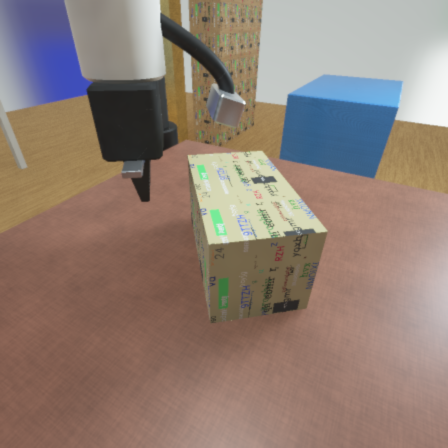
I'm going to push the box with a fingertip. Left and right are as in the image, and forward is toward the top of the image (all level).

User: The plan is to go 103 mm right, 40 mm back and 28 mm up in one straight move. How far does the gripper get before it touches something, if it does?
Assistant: About 49 mm
